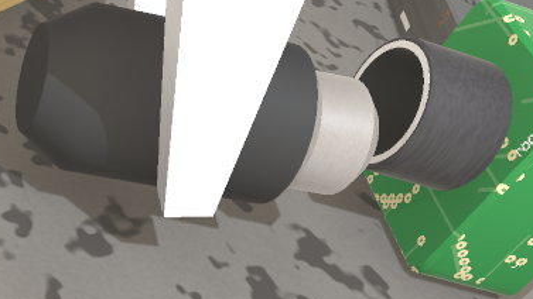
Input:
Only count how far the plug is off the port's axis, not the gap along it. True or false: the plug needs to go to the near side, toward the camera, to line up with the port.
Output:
False

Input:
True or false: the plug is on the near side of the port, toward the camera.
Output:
True

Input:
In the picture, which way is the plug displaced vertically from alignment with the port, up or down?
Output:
Down

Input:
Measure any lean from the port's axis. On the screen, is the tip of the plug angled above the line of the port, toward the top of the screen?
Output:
Yes

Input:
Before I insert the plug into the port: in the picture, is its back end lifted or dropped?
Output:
Dropped

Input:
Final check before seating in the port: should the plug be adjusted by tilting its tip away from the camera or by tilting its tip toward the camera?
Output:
It should be adjusted by tilting its tip 2° away from the camera.
